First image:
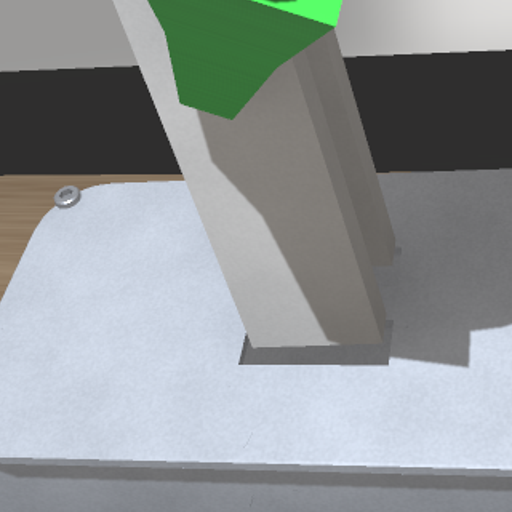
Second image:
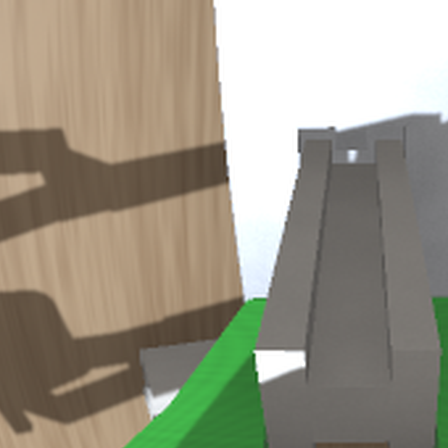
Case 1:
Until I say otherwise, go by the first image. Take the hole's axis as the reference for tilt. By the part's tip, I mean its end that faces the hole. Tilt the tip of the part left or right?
Left
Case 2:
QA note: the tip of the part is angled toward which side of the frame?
Right
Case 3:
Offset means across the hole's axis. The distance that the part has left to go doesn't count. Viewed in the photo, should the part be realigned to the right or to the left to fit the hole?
Left
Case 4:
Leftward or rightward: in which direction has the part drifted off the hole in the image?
Rightward
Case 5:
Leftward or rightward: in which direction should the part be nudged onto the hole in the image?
Leftward
